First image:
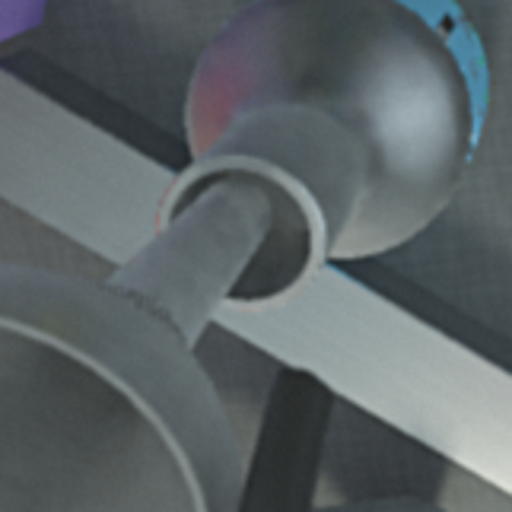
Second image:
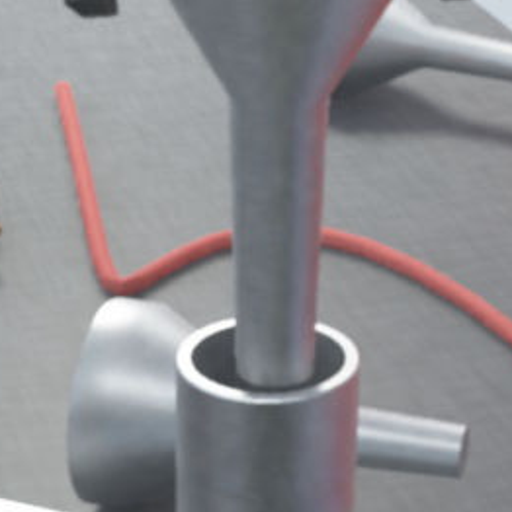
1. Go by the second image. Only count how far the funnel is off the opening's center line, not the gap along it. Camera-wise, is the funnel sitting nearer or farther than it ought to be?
nearer
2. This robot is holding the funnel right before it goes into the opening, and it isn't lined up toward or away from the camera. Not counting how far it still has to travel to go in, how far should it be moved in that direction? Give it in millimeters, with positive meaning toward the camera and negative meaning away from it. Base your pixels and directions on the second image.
-4.3 mm
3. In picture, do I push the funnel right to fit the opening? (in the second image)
No
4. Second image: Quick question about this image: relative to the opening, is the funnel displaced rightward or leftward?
It's displaced rightward.
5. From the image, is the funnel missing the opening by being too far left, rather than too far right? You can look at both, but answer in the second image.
No
